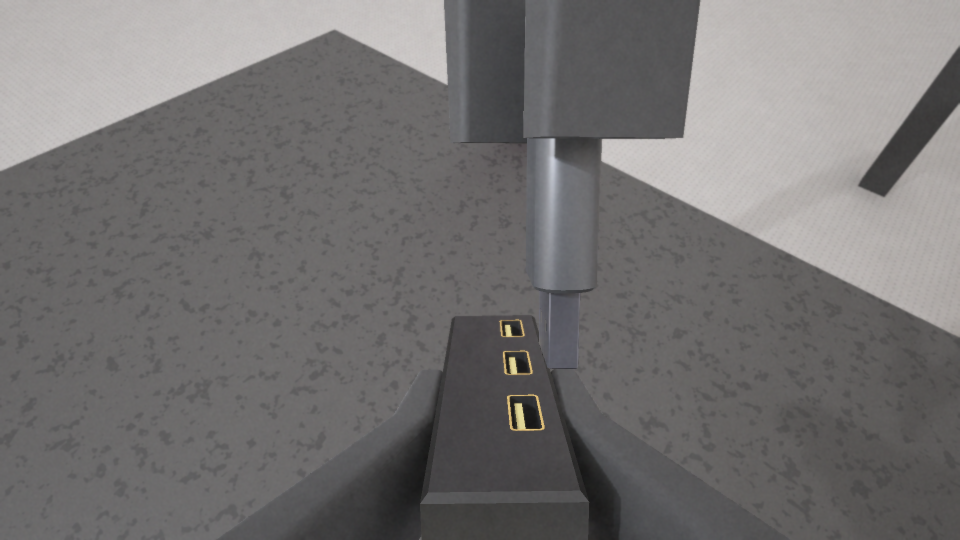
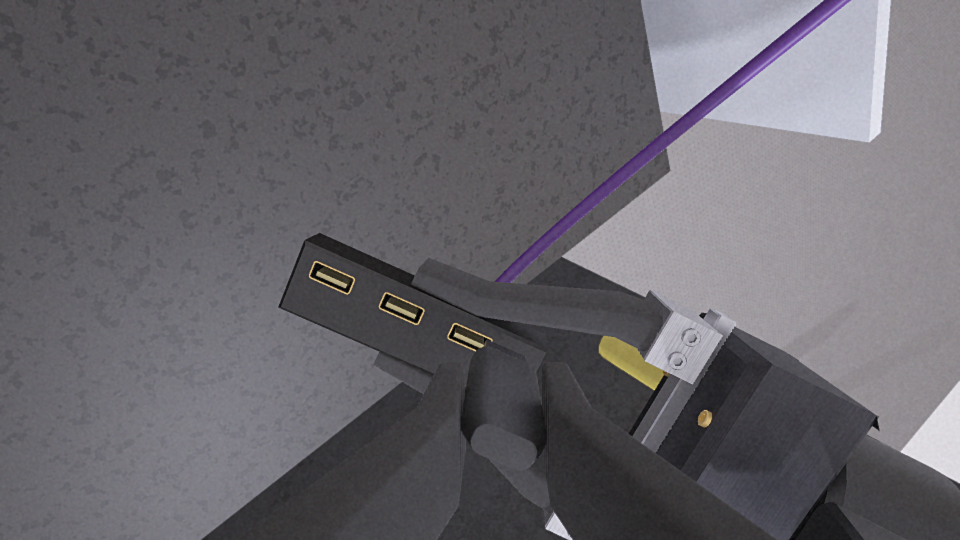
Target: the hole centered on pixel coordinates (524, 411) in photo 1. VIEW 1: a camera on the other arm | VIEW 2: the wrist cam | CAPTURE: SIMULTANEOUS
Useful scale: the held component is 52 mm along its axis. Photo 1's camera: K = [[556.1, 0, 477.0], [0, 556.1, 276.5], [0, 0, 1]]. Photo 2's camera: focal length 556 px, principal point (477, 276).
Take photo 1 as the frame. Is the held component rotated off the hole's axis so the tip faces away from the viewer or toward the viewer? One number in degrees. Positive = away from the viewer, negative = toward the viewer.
-1.6
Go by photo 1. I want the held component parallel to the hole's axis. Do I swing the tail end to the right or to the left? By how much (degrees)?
Left, 0.5 deg
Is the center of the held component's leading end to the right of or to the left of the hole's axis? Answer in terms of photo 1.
Right
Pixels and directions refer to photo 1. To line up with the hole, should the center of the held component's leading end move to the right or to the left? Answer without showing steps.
Left
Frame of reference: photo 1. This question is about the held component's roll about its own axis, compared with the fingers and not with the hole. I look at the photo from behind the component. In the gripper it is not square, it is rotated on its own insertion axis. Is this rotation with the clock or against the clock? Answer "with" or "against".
with
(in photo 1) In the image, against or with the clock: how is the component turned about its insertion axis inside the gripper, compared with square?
with the clock
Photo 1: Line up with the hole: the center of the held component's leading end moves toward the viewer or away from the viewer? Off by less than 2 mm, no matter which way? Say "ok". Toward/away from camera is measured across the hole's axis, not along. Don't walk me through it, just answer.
Away
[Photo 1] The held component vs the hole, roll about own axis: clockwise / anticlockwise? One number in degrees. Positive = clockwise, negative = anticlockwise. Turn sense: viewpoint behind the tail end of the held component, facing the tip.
-0.8
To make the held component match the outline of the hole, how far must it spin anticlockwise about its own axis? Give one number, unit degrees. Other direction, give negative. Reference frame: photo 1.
-0.8
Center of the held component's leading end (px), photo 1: (557, 355)
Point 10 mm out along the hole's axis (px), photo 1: (524, 359)
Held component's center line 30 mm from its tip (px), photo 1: (561, 159)
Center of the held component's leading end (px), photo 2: (502, 354)
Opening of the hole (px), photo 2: (469, 338)
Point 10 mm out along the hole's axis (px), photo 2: (468, 350)
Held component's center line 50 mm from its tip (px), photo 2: (503, 441)
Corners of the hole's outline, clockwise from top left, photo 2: (454, 323), (491, 340), (485, 354), (447, 337)
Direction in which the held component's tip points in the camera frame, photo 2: [0.04, -0.20, 0.98]
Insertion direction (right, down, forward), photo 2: [0.02, -0.22, 0.98]
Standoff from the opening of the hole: 14.1 mm
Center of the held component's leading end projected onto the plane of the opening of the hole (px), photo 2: (501, 338)
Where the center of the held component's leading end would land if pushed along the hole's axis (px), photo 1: (555, 436)
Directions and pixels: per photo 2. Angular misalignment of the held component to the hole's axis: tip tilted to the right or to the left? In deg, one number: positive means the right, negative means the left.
+1.2
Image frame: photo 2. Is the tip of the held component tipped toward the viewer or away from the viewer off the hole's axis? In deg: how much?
Away, 1.2 deg
